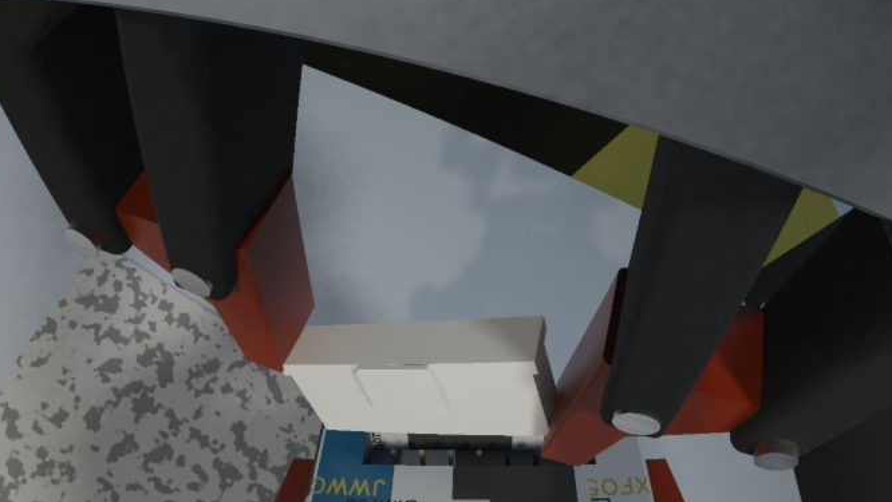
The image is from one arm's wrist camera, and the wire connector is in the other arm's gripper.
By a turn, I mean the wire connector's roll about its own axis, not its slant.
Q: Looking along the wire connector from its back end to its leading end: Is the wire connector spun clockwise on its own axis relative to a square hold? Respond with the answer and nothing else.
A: No
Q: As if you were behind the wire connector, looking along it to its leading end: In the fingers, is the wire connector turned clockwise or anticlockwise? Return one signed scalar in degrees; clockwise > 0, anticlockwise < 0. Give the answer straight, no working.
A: -1.6
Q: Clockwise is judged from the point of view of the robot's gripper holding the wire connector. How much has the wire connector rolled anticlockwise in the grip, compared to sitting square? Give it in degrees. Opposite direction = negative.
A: 1.6
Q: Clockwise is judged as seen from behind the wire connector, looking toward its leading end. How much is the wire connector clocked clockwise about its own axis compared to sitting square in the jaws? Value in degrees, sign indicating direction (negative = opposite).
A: -1.6
